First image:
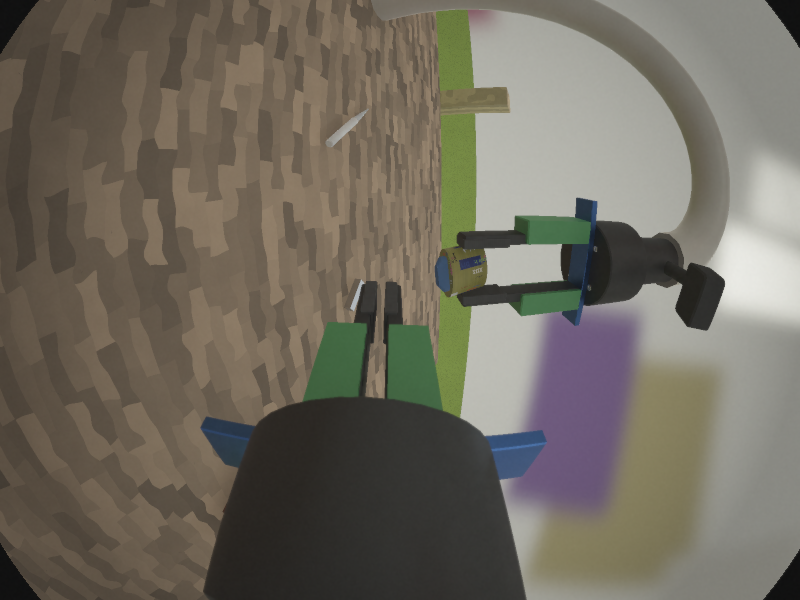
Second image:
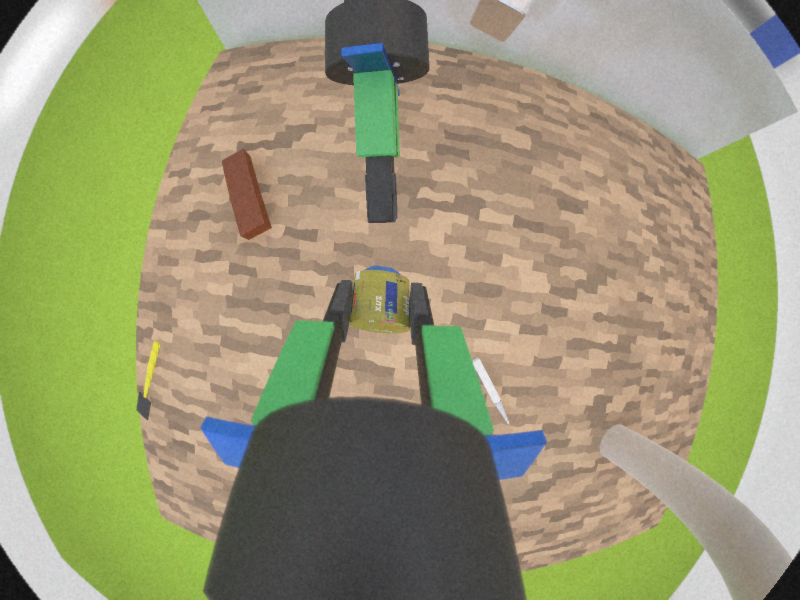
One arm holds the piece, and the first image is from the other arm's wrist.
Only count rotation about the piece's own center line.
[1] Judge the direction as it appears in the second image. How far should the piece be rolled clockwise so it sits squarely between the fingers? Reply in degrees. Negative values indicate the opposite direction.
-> -9
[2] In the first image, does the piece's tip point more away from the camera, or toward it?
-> toward
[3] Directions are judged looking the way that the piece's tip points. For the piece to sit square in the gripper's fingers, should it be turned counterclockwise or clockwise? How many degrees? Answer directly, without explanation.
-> counterclockwise, 9°
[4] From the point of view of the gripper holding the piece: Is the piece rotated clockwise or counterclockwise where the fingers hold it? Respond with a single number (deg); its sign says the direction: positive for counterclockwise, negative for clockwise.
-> -9
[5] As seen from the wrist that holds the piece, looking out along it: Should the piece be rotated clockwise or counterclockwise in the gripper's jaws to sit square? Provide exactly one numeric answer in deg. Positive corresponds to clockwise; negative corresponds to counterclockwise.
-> -9
